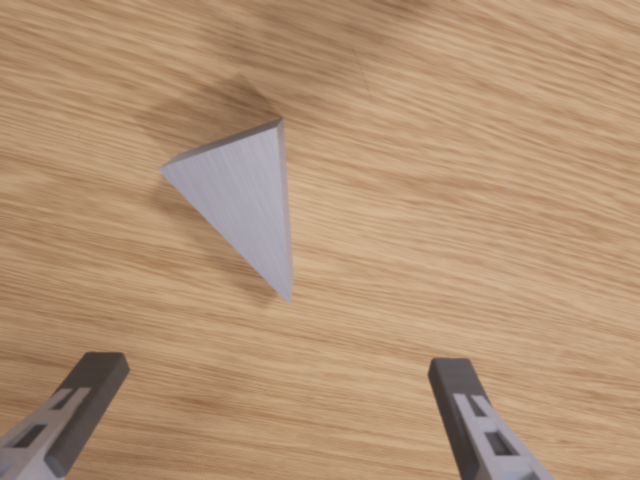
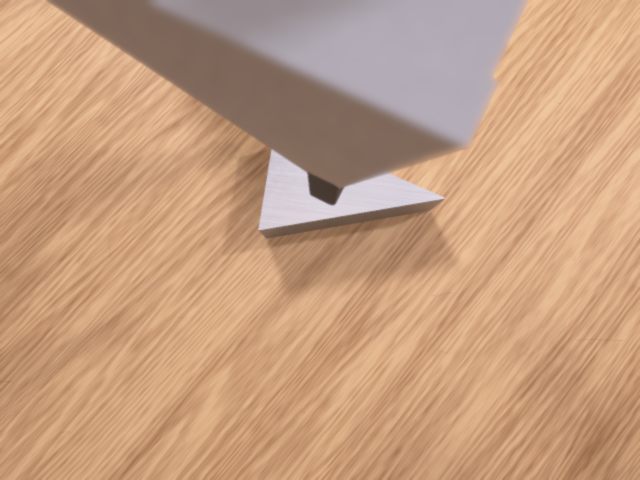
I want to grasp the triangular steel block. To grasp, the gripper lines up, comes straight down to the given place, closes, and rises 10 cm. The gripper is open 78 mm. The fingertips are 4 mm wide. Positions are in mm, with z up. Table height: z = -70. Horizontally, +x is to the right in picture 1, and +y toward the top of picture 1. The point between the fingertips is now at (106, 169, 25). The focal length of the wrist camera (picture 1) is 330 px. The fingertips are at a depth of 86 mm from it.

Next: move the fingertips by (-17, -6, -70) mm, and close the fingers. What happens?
The fingers miss it, and close on air.

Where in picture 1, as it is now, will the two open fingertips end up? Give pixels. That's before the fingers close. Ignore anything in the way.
(173, 245) and (345, 248)

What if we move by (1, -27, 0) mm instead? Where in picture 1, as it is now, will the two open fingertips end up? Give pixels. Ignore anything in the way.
(157, 423) and (417, 427)

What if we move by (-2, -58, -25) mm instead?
(196, 408) and (384, 411)

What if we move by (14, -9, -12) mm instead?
(201, 348) and (457, 353)

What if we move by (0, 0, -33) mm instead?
(176, 284) and (402, 288)

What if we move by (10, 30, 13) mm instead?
(96, 304) and (530, 311)

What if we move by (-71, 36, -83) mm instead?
(37, 144) and (220, 147)
